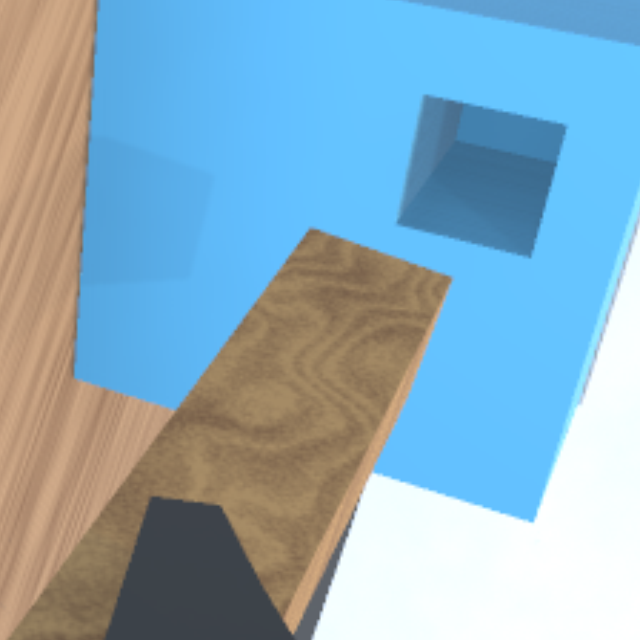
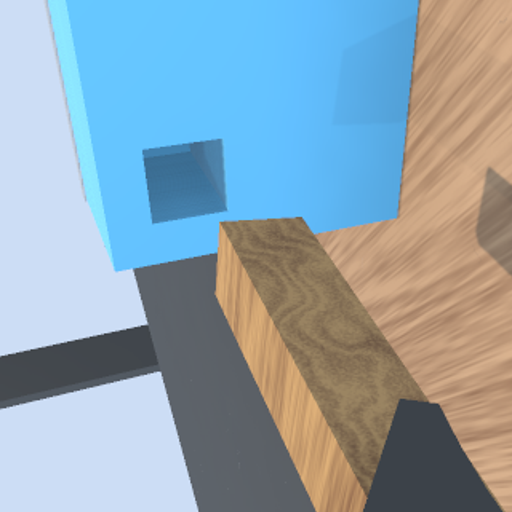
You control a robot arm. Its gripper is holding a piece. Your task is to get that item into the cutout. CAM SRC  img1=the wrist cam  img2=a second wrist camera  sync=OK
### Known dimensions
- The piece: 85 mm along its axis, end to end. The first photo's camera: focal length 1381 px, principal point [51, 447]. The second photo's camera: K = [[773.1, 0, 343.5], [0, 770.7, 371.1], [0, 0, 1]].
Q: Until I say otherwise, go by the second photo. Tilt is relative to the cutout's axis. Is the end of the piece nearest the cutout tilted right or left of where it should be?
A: right

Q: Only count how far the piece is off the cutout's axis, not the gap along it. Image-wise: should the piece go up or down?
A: Down

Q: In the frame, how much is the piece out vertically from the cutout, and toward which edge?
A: 2.5 mm, toward the top edge

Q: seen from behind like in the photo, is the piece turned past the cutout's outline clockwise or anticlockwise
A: clockwise

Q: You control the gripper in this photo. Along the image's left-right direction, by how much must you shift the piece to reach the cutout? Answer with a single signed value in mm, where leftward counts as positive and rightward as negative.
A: +3.8 mm

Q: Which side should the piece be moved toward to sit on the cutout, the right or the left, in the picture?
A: left

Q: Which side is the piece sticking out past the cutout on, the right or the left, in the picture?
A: right
